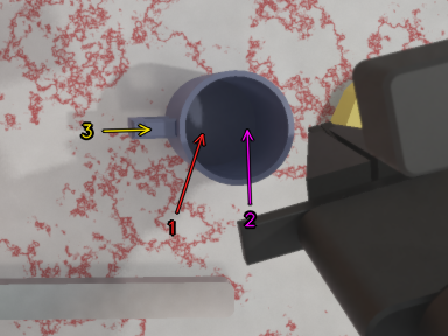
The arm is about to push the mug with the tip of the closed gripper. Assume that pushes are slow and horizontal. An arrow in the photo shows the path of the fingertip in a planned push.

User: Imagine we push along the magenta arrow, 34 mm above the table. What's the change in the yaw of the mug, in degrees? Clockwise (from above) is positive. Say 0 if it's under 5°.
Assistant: -27
